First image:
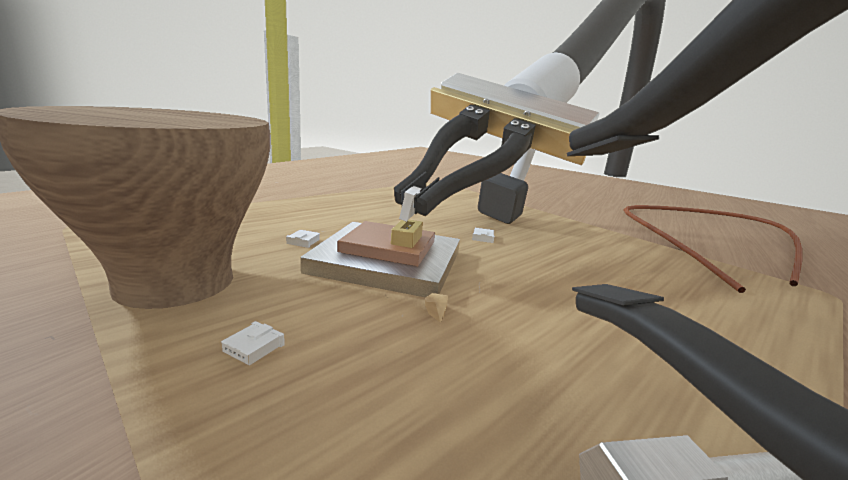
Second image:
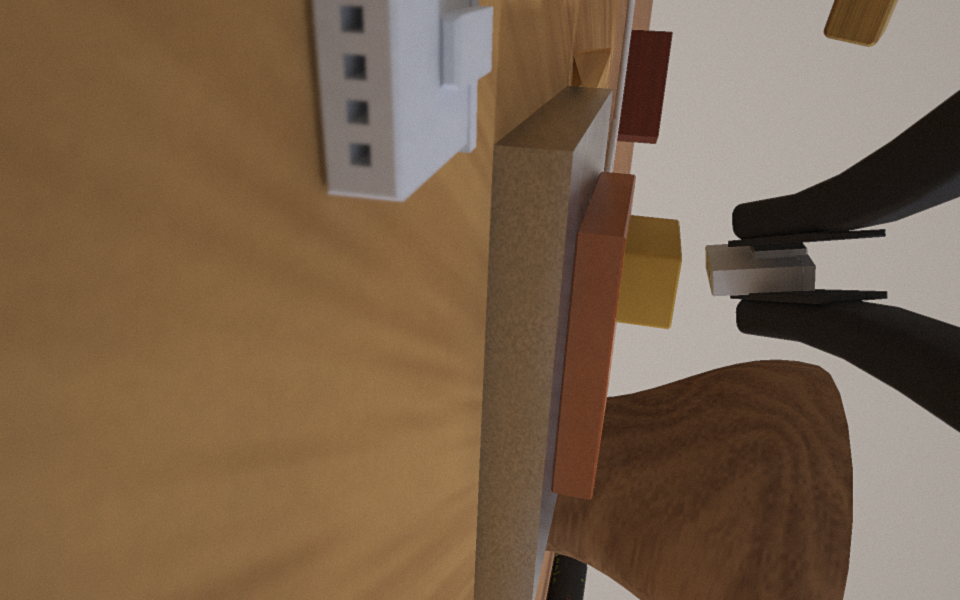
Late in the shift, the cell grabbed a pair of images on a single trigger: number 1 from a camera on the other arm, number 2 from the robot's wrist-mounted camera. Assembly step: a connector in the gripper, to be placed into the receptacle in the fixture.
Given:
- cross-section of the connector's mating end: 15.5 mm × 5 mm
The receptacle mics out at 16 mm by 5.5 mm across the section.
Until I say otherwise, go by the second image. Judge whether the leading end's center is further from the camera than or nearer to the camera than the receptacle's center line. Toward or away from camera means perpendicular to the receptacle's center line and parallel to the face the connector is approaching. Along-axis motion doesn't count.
further
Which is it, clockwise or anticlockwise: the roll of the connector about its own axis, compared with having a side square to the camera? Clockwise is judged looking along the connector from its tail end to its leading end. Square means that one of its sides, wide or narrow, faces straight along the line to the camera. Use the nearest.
anticlockwise
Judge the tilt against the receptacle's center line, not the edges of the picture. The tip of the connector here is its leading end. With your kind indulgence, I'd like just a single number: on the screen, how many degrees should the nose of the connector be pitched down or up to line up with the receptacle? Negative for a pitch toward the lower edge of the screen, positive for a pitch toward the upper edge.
+10°
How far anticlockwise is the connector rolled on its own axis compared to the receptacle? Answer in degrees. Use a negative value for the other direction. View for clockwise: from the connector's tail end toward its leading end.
-1
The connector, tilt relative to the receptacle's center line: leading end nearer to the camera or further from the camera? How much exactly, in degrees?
2° further
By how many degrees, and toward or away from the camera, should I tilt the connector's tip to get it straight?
2 degrees, toward the camera.
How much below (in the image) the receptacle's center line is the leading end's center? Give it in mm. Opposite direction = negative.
-1.1
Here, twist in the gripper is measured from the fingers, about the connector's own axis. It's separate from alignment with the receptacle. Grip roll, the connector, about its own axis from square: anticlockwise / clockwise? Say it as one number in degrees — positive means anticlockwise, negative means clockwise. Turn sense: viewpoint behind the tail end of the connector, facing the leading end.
+19
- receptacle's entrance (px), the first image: x=407, y=225
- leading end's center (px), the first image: x=406, y=217
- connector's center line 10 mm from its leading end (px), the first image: x=410, y=201
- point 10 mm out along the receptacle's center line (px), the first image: x=409, y=209
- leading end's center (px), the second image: x=708, y=269
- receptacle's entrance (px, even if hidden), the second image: x=675, y=271
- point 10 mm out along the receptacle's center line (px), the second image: x=729, y=278
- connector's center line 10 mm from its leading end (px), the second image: x=763, y=266
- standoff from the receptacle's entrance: 6.3 mm
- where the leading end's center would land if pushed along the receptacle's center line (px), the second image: x=674, y=265
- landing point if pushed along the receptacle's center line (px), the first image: x=405, y=226
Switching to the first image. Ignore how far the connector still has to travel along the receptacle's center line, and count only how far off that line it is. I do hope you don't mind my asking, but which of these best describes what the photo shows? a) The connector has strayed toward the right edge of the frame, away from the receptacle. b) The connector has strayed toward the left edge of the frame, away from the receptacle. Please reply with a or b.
b
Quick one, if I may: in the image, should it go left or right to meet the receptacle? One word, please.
right
